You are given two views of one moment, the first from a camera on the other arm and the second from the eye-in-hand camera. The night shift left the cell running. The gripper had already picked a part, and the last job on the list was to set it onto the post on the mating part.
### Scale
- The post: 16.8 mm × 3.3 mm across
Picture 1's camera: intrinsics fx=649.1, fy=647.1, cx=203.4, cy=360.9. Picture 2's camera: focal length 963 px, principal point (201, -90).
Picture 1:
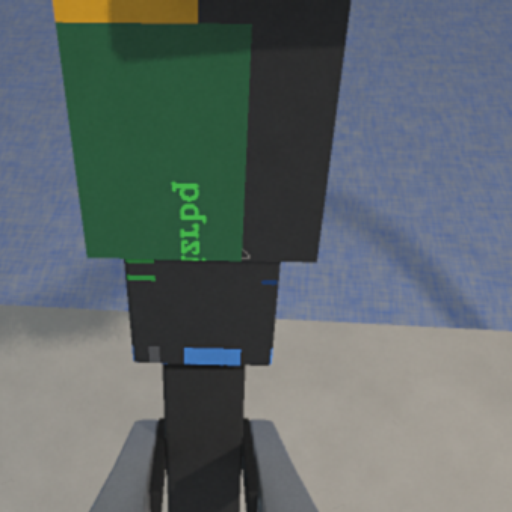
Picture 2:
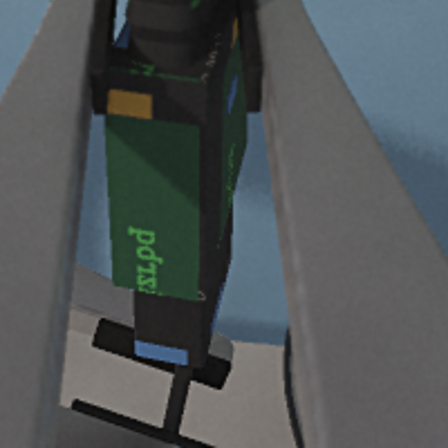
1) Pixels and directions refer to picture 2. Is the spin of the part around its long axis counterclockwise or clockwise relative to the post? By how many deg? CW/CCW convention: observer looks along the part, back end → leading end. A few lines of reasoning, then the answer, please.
Across its leading end, its midline runs from (153, 296) to (219, 309)
Matched to the post, that would run from (153, 297) to (219, 308)
So it's rolled about 2° clockwise
Answer: clockwise, 2 degrees

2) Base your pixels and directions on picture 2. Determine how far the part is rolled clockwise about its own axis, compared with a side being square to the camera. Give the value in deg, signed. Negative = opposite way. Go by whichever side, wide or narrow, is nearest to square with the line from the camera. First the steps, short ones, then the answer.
Across its leading end, its midline runs from (153, 296) to (219, 309)
Square to the camera, that would run from (152, 303) to (219, 302)
So it's rolled about 14° clockwise
Answer: 14

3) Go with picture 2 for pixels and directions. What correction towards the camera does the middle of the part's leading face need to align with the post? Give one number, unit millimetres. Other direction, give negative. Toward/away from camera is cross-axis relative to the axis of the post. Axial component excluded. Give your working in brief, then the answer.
Picture 2: leading end at (186, 303), post at (193, 328)
Picture 1: leading end at (203, 344), post at (203, 365)
Let g be the gap along the axis, d the offset away from picture 2's camera, and s the offset to the right in picture 2
s ≈ -2.3 mm
In picture 2 it looks 4.0 mm out along the axis: 0.62 g + 0.79 d + 0.01 s = 4.0
In picture 1 it looks 4.1 mm out along the axis: 0.85 g - 0.01 d + 0.53 s = 4.1
Solving: g = 6.3 mm, d = 0.2 mm
Answer: 0.2

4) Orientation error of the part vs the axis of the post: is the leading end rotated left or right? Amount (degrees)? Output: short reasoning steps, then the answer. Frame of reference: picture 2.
Leading end at (186, 303)
50 mm back along its center line: (185, 86)
If it were straight, that would be at (229, 94)
The difference has a component of 45.4 px left
At about 6.23 px/mm, that's 45.4 / 6.23 = 7.3 mm
Its back end leans asin(7.3 / 50) = 8° that way, so its leading end points right
Answer: right, 8 degrees
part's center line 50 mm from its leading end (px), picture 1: (203, 74)
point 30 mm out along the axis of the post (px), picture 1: (203, 222)
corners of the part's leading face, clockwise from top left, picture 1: (140, 323), (269, 326), (271, 367), (132, 363)
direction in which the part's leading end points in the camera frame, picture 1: [0.00, 0.76, 0.65]
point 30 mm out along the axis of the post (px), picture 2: (218, 214)
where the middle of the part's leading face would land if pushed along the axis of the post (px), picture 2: (181, 325)
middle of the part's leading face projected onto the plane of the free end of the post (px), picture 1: (203, 371)

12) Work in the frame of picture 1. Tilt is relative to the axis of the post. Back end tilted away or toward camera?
toward

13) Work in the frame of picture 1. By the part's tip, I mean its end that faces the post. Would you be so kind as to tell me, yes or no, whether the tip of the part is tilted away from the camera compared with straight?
Yes
